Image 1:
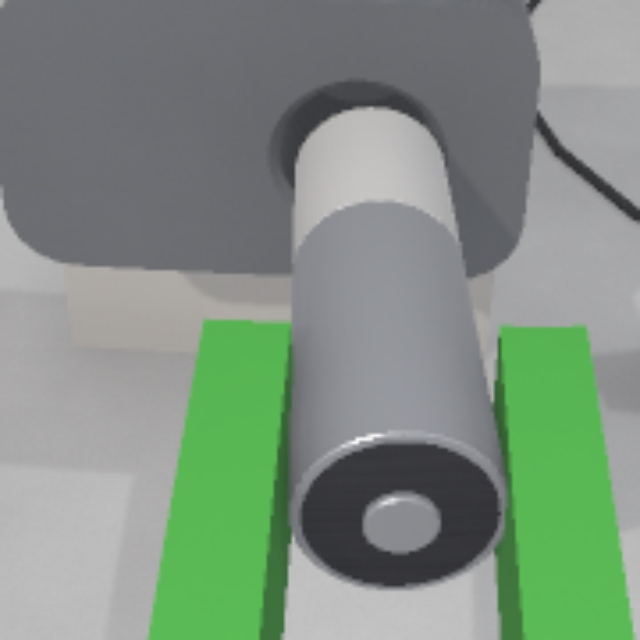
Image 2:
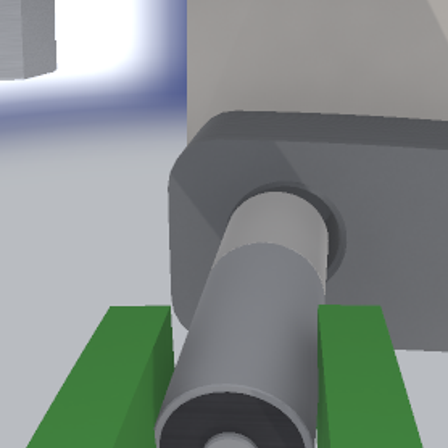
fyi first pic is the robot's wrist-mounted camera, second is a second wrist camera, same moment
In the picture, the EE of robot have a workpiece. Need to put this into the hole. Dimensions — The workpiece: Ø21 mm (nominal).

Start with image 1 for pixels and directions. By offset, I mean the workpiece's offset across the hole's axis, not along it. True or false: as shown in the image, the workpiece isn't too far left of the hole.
True
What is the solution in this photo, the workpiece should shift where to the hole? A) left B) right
A
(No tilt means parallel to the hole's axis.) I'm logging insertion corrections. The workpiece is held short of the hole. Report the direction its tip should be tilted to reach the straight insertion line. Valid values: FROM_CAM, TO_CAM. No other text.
TO_CAM
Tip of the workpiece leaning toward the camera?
No
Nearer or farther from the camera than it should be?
farther
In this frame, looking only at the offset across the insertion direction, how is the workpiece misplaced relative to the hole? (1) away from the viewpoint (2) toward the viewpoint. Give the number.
1
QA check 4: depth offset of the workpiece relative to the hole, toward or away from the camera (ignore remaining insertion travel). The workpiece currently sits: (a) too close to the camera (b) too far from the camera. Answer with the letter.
b
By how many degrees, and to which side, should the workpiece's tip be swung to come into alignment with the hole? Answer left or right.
2 degrees, right
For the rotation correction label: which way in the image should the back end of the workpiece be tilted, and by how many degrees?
Left, 2°
